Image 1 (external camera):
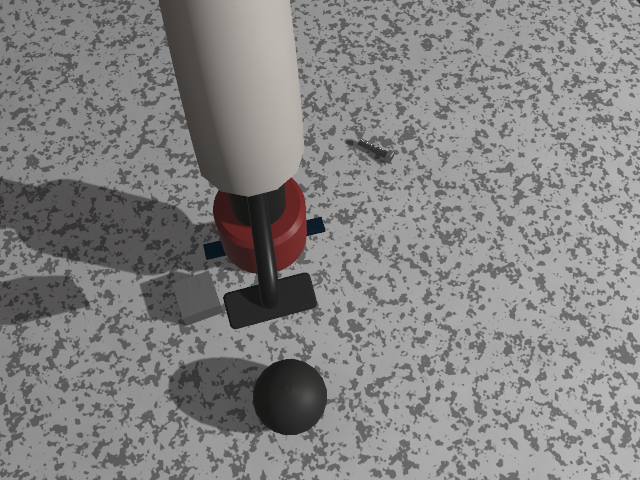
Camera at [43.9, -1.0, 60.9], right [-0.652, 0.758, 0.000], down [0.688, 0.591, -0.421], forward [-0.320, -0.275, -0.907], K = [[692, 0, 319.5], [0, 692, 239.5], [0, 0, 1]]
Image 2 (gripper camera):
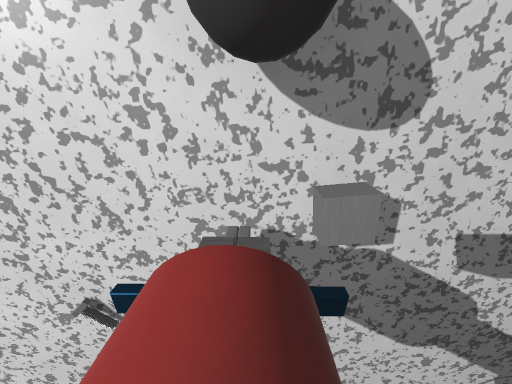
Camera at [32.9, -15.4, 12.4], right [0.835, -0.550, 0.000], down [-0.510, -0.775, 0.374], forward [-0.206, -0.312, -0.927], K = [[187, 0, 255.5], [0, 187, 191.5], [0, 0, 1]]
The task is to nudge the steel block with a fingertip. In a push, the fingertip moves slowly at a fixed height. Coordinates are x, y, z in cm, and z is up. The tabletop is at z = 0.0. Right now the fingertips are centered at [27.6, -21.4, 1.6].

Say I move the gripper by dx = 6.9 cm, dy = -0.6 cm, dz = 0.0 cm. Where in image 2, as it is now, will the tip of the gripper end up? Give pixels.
[334, 197]

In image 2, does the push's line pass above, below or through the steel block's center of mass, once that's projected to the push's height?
Above it

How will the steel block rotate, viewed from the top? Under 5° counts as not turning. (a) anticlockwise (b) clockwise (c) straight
b

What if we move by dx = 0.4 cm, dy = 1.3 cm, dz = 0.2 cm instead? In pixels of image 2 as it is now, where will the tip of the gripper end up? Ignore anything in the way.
[233, 225]
